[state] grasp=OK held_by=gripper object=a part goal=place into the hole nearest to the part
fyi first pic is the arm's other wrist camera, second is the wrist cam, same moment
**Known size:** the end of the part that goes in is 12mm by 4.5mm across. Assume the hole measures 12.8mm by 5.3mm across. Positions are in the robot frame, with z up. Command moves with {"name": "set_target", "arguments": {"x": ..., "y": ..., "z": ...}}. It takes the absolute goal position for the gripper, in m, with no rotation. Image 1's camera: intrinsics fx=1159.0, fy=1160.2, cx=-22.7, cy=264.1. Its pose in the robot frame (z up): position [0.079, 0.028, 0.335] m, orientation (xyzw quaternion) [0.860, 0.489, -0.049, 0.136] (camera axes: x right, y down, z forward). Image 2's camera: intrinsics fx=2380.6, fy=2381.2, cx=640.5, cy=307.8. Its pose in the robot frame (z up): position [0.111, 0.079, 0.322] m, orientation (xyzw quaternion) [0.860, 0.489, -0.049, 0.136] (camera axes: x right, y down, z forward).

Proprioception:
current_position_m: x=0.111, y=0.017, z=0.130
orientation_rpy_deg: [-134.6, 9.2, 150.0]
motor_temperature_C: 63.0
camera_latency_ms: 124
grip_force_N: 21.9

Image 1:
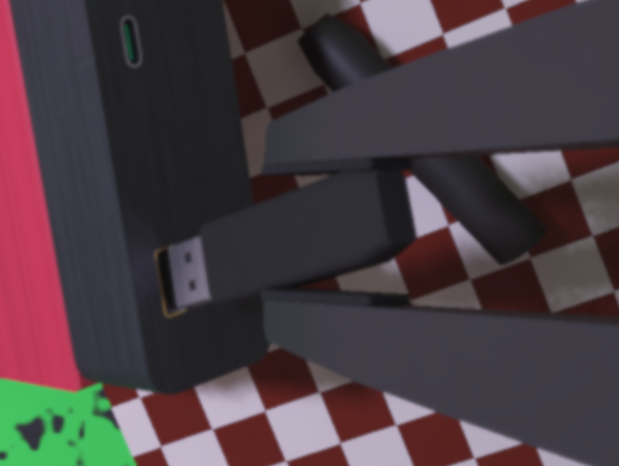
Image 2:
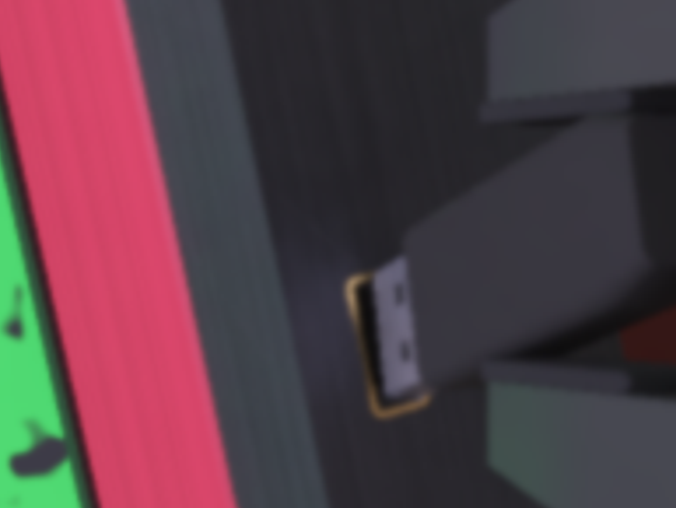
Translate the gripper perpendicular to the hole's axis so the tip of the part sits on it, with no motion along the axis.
{"name": "set_target", "arguments": {"x": 0.112, "y": 0.017, "z": 0.130}}
